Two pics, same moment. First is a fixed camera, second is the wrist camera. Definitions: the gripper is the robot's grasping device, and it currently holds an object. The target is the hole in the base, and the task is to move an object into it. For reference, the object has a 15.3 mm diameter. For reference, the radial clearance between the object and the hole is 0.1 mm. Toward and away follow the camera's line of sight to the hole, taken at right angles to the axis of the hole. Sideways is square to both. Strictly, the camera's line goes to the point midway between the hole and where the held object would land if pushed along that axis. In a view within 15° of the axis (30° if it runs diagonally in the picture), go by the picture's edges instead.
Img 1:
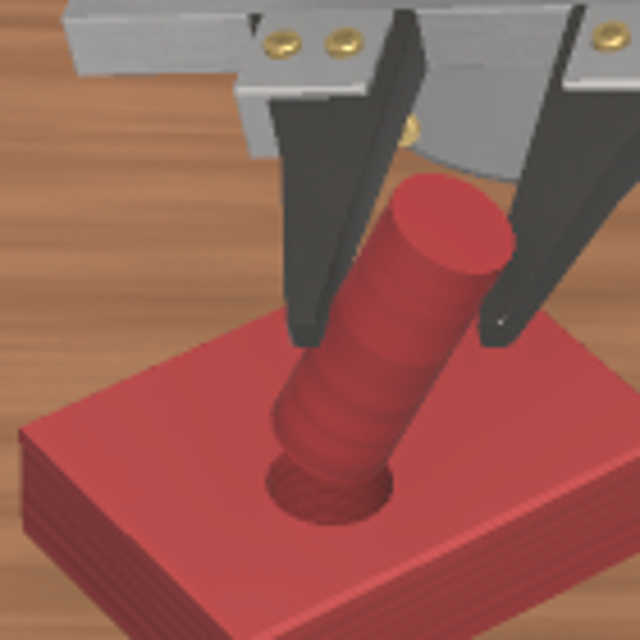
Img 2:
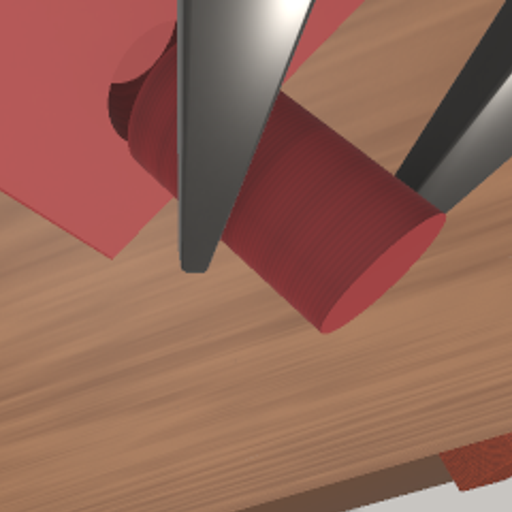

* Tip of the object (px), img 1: (329, 434)
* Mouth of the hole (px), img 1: (329, 482)
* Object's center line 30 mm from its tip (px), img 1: (427, 267)
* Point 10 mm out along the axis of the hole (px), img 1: (332, 420)
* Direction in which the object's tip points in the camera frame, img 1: [-0.38, 0.54, 0.75]
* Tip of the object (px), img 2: (172, 105)
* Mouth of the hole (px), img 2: (160, 88)
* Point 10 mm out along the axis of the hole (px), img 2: (182, 133)
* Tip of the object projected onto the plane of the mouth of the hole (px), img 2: (158, 77)
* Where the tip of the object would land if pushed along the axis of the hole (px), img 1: (328, 473)
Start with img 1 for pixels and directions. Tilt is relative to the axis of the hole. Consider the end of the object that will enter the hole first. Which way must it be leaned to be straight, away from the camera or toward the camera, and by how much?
Toward the camera, 4°
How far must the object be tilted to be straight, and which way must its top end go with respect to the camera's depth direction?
4 degrees, top end away from the camera
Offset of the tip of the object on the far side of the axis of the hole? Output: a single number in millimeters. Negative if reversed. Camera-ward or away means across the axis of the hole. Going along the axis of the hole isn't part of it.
1.6
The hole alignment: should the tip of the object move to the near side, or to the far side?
Near side
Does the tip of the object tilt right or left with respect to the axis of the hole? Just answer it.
Left
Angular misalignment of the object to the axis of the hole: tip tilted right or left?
Left
